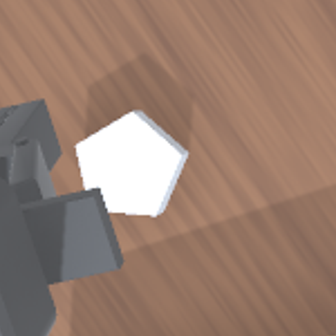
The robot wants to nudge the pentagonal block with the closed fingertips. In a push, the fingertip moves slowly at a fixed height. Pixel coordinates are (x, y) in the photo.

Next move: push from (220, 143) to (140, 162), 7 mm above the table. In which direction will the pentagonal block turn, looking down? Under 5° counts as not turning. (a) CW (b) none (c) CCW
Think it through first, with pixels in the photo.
In the photo, it goes mostly left.
The center of mass is at (131, 166).
The push's line passes through the center of mass.
Pushing left, through the center of mass, slides it with almost no turn.
Answer: b
